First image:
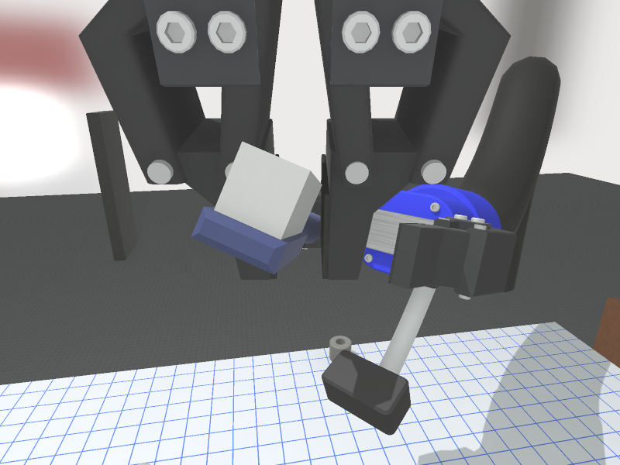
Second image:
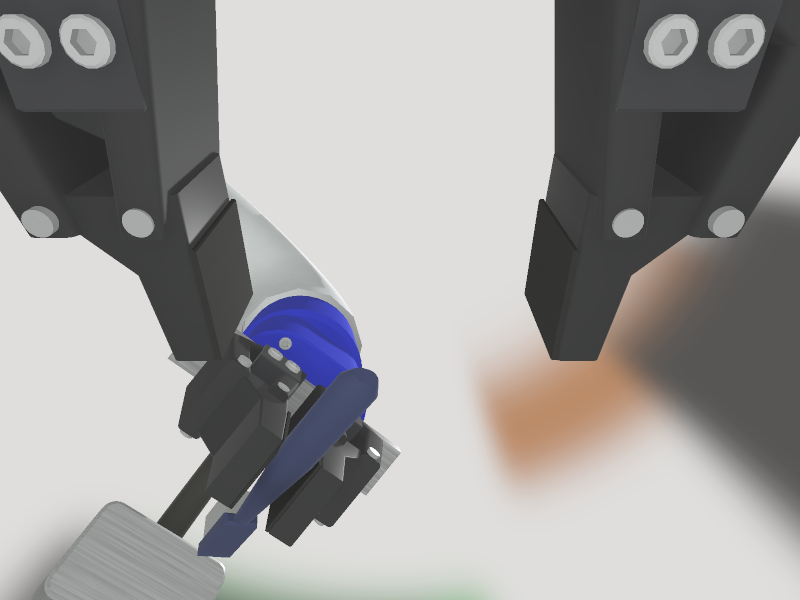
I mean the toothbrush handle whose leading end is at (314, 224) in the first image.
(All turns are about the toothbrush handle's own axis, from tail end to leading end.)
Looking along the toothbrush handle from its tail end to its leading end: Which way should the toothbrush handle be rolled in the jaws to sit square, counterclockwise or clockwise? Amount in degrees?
Counterclockwise, 24°
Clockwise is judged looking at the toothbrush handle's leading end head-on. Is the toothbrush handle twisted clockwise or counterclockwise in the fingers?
Counterclockwise
